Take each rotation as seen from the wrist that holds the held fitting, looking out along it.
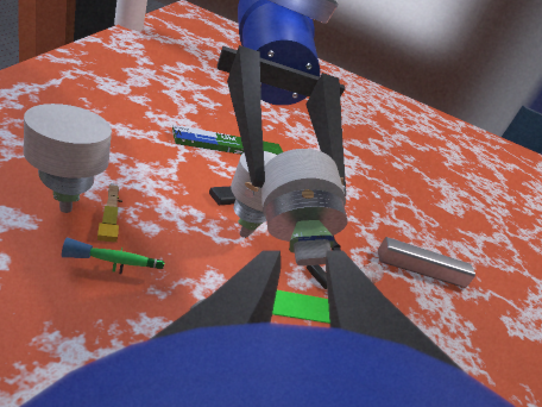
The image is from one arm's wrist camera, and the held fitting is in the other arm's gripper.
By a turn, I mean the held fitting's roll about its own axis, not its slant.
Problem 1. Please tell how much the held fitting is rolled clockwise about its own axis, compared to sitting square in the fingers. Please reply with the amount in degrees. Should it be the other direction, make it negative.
19

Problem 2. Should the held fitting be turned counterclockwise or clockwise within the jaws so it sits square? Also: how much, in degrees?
19 degrees counterclockwise
